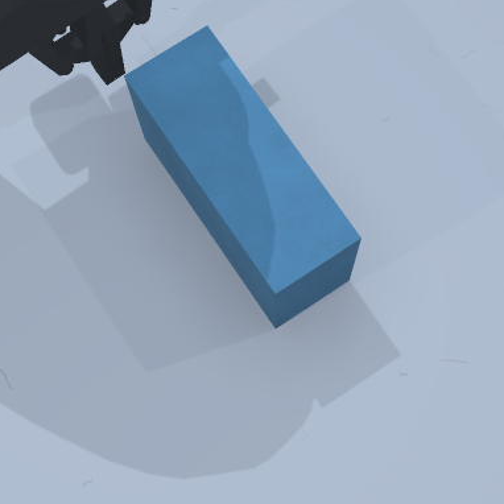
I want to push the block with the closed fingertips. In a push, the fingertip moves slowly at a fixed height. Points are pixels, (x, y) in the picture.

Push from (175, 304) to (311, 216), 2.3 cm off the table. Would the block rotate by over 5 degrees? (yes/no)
yes
